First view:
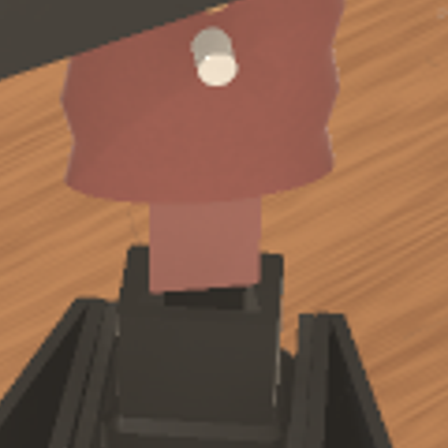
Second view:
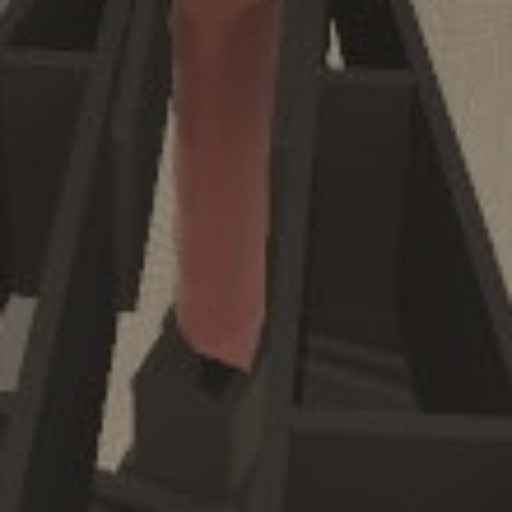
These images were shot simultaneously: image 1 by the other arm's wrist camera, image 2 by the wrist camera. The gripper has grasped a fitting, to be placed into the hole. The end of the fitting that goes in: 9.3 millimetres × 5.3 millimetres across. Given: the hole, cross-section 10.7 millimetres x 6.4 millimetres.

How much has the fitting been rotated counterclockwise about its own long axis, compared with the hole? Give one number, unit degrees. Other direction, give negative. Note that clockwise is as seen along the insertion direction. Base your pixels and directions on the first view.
13.1

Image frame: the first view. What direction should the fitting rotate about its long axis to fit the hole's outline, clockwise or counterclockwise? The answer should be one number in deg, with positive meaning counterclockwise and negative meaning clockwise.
-13.1

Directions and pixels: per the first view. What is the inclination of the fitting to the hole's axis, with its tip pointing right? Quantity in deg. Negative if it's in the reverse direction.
0.0

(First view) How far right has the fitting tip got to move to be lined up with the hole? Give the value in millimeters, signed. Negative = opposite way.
0

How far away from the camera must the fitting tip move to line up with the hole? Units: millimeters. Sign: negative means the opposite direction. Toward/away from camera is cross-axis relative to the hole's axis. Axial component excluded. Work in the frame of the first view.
2

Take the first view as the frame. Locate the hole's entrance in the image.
x=202, y=283

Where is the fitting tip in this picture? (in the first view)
x=200, y=269

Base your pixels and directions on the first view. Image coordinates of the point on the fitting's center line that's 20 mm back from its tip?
x=202, y=75

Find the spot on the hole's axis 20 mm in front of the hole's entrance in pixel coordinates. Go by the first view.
x=204, y=95

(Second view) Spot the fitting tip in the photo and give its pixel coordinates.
x=231, y=328

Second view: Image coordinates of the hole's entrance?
x=213, y=344

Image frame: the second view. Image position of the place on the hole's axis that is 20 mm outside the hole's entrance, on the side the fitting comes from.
x=214, y=189

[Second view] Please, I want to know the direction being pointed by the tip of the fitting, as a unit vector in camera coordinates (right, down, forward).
[-0.07, 0.81, 0.58]

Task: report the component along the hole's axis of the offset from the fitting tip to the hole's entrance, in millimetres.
3 mm

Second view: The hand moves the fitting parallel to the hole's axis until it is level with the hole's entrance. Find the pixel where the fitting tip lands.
x=231, y=350

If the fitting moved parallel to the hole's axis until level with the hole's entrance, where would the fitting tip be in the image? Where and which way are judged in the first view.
x=200, y=296
